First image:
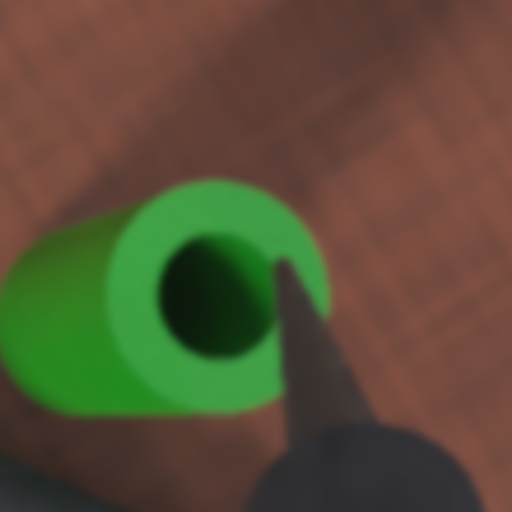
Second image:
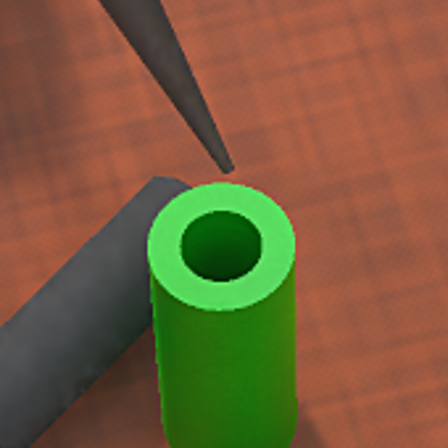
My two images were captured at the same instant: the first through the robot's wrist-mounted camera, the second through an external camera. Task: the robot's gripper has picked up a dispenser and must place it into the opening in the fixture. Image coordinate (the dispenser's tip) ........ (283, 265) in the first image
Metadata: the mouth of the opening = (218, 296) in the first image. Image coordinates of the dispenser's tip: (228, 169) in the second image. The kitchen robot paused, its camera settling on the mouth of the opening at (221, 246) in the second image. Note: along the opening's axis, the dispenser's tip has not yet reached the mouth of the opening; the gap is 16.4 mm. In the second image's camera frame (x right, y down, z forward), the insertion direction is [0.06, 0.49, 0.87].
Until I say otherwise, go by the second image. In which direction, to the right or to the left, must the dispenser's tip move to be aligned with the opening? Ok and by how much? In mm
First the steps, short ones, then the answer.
Tip at (228, 169), opening at (221, 246)
Gap along the axis ≈ 16.4 mm
Pushed straight in, it lands at (231, 246)
Its miss has a component of 10.6 px to the right
Scale that way ≈ 8.88 px/mm
Offset = 10.6 / 8.88 = 1.2 mm
Final answer: 1.2 mm left
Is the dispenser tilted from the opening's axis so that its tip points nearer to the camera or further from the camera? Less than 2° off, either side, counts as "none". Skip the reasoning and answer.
nearer
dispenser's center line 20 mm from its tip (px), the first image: (322, 400)
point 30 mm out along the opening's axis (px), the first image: (357, 270)
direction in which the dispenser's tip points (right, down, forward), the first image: [-0.01, -0.31, 0.95]
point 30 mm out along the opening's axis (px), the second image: (213, 101)
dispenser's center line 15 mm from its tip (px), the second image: (171, 69)
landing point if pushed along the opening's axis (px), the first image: (213, 280)
